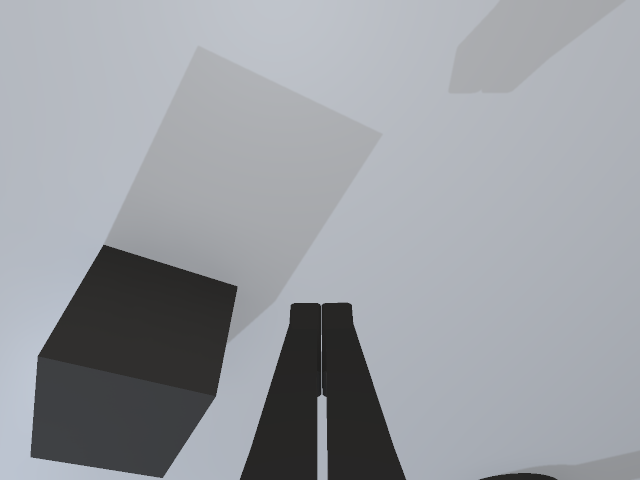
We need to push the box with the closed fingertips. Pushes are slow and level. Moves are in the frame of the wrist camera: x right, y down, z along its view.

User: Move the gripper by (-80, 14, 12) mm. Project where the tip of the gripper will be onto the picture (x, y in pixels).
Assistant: (88, 350)

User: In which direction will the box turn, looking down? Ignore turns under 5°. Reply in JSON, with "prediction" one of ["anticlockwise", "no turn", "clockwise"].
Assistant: {"prediction": "anticlockwise"}

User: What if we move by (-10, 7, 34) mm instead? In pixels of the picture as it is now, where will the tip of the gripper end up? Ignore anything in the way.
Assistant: (295, 317)

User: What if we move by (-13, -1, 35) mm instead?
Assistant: (287, 296)
